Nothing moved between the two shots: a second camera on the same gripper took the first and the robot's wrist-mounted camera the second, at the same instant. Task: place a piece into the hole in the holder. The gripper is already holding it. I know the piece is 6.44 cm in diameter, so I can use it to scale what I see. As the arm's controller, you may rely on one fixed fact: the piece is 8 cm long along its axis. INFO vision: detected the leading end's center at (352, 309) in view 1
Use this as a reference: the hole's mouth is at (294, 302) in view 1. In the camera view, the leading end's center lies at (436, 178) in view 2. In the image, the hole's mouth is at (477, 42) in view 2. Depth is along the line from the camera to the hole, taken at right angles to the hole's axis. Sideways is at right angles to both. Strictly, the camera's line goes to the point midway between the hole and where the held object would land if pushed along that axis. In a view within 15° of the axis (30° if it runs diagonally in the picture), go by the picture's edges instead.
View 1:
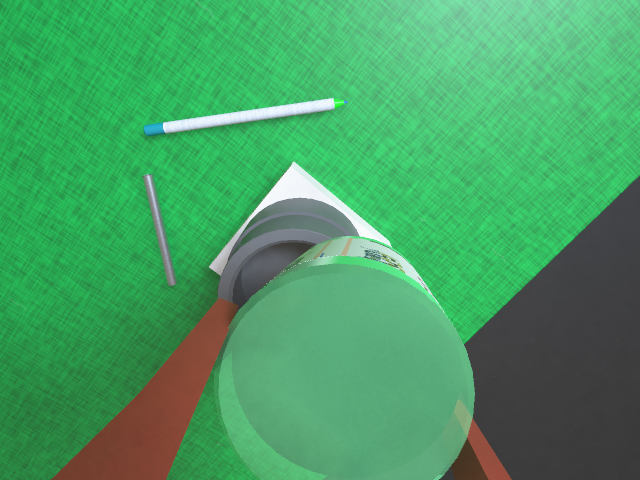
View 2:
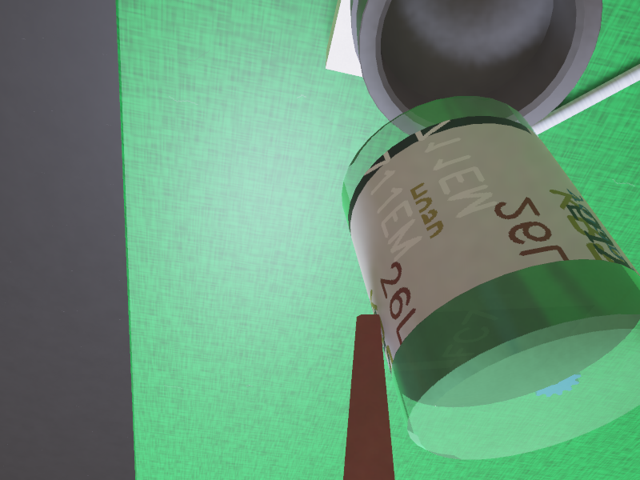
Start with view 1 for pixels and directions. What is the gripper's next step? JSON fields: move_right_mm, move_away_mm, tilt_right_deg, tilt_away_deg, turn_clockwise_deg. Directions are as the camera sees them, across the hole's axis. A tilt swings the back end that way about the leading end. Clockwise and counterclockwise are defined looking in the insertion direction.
{"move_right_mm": -28.0, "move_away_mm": 19.4, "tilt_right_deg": 6, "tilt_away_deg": 13, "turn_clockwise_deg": 0}
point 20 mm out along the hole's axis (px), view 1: (291, 320)
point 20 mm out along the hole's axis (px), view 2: (489, 63)
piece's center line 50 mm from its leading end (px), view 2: (495, 299)
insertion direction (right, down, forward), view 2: [0.02, -0.62, 0.78]
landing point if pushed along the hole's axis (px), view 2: (420, 119)
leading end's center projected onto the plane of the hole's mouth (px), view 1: (347, 271)
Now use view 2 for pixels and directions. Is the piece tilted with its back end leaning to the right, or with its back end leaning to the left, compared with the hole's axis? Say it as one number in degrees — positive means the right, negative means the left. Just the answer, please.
6
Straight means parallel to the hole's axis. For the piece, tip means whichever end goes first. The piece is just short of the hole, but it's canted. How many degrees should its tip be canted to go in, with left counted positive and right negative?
-6°
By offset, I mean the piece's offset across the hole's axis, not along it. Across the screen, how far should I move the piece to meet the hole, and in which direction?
29 mm to the right
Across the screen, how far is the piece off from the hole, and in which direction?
29 mm to the left
